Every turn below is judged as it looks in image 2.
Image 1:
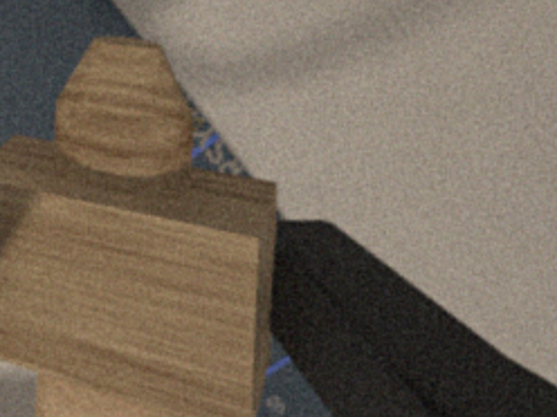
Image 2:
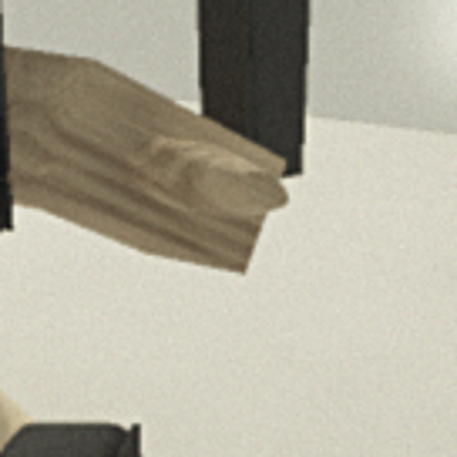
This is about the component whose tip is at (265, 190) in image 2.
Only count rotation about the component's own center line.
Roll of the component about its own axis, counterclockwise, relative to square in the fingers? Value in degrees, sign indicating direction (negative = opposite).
-29.0
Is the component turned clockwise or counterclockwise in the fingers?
Clockwise
